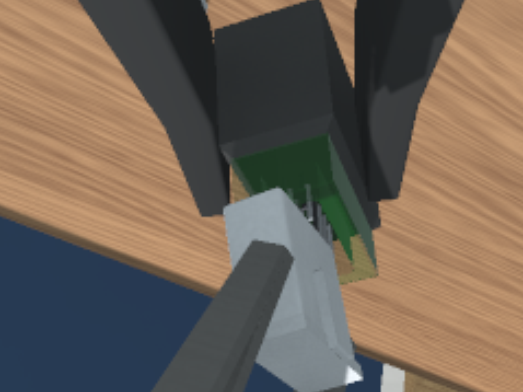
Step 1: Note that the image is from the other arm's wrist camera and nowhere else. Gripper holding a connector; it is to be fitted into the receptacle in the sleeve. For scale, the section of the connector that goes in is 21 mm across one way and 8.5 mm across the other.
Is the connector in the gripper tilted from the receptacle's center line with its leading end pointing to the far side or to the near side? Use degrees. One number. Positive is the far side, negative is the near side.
-5
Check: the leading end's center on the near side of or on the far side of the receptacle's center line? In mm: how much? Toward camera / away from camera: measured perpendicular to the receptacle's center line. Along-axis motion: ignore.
near side, 16 mm
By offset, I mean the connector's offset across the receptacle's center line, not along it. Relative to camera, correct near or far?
Far
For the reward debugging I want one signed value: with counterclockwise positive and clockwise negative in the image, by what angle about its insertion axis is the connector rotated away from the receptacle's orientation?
4°
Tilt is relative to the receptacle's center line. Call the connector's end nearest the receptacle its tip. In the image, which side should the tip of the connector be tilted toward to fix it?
Right
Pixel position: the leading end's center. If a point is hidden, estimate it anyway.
(280, 229)
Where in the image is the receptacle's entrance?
(311, 244)
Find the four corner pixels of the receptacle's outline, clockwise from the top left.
(261, 214), (318, 199), (355, 272), (304, 284)
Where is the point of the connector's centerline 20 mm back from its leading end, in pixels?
(304, 360)
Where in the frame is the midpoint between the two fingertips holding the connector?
(309, 297)
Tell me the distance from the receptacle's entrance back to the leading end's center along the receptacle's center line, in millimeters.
8 mm
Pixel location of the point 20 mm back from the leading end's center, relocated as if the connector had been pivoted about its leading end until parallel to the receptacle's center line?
(290, 356)
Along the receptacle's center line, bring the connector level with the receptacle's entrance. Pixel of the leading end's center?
(277, 185)
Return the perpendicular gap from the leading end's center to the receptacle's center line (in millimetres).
16 mm
